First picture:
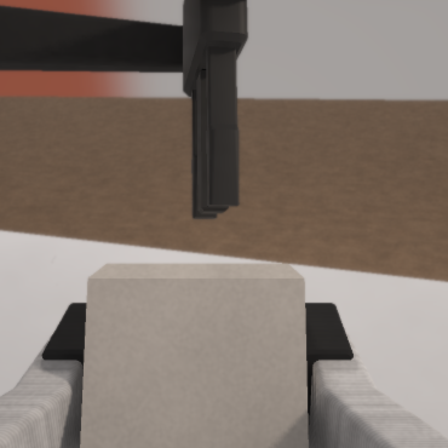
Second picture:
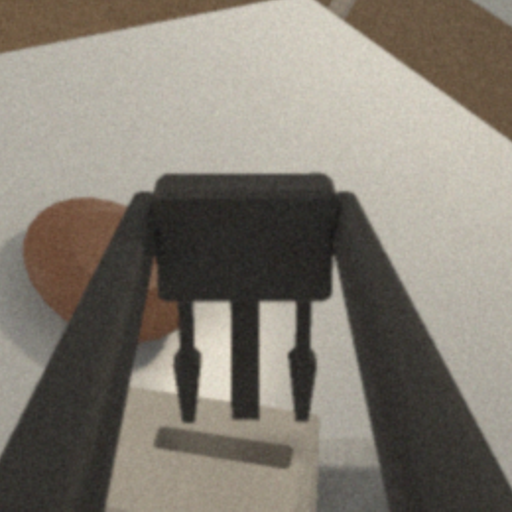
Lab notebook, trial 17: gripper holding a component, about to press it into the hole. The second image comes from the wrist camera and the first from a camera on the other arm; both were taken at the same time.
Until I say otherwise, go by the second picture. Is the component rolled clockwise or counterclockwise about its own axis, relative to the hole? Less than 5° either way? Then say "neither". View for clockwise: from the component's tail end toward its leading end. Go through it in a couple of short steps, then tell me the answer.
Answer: Across its leading end, its midline runs from (182, 412) to (308, 412)
Matched to the hole, that would run from (184, 403) to (307, 422)
So it's rolled about 11° counterclockwise
Answer: counterclockwise
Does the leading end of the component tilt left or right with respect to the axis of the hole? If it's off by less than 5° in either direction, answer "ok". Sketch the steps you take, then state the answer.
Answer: Leading end at (245, 412)
30 mm back along its center line: (244, 266)
If it were straight, that would be at (245, 264)
The difference has a component of 0.8 px left
At about 6.04 px/mm, that's 0.8 / 6.04 = 0.1 mm
Its tail end leans asin(0.1 / 30) = 0° that way
Answer: ok
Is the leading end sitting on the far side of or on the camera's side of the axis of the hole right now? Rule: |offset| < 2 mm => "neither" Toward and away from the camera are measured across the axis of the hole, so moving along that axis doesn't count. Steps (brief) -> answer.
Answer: The second picture: leading end at (245, 412), hole at (222, 446)
The first picture: leading end at (213, 212), hole at (215, 264)
Let g be the gap along the axis, d the offset away from the second picture's camera, and s the offset to the right in the second picture
s ≈ 4.1 mm
In the second picture it looks 5.2 mm out along the axis: 0.71 g + 0.71 d - 0.01 s = 5.2
In the first picture it looks 8.7 mm out along the axis: 1.0 g + 0.01 s = 8.7
Solving: g = 8.7 mm, d = -1.3 mm
Answer: neither
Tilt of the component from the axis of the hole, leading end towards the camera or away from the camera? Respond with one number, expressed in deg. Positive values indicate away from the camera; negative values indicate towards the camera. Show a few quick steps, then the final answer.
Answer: If it were straight, the component would be seen about 47° from end-on
It's seen about 46° from end-on
Its tail end leans 47 - 46 = 1° towards the camera, so its leading end points away from the camera
Answer: 1
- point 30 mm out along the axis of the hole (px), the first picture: (216, 101)
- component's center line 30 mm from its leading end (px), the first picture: (211, 47)
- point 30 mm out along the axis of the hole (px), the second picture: (221, 305)
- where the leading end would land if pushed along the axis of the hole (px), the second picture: (245, 452)
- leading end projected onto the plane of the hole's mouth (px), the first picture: (212, 263)
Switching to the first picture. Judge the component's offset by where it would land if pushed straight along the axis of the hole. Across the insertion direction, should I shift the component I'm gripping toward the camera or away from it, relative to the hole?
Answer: I should shift it away from the camera.
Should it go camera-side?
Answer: No.
